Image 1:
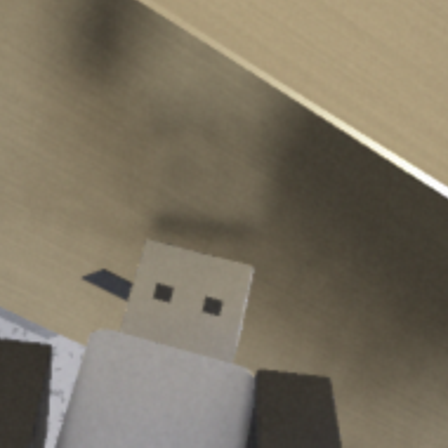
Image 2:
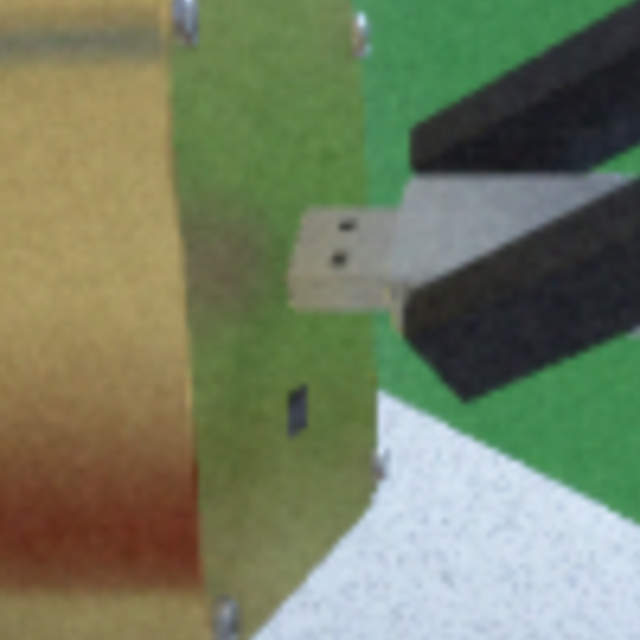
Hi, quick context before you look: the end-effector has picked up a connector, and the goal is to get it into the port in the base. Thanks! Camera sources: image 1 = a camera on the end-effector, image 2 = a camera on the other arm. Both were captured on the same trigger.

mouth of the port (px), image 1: (131, 293)
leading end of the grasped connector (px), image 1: (198, 261)
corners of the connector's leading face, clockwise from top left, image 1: (146, 236), (254, 265), (249, 285), (144, 257)
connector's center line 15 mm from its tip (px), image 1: (164, 395)
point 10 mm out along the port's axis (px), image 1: (116, 377)
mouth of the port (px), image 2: (297, 410)
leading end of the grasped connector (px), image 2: (298, 258)
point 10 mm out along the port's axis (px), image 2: (383, 409)
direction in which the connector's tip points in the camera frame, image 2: [-0.98, -0.04, 0.18]
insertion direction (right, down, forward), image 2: [-1.00, 0.00, 0.08]
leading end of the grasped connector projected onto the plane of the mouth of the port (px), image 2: (282, 258)
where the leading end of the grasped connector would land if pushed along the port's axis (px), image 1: (200, 245)
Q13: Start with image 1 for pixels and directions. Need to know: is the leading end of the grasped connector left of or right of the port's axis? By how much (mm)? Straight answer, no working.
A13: right, 6.9 mm
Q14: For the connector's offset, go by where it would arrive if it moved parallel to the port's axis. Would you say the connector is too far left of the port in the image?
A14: No
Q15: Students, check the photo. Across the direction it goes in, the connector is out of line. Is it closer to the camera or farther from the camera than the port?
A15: Closer
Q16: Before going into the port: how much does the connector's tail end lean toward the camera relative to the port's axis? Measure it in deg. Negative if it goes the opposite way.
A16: +4
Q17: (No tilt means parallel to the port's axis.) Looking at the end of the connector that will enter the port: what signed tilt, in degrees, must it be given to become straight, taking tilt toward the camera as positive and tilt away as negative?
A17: 4°
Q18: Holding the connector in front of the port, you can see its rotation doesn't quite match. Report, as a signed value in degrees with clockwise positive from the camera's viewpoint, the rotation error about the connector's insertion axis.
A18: -37 degrees
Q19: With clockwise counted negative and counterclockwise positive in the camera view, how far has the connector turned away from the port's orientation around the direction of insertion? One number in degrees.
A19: +37°
